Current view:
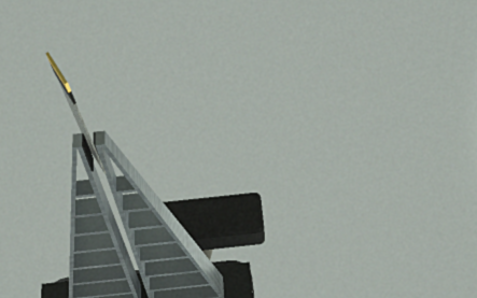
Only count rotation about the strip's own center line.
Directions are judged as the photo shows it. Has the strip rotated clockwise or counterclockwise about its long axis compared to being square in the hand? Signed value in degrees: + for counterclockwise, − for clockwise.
26
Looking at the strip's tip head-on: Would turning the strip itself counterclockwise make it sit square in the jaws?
No
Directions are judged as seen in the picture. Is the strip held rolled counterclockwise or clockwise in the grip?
Counterclockwise
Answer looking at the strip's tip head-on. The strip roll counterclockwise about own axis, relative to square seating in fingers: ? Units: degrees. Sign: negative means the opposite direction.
26
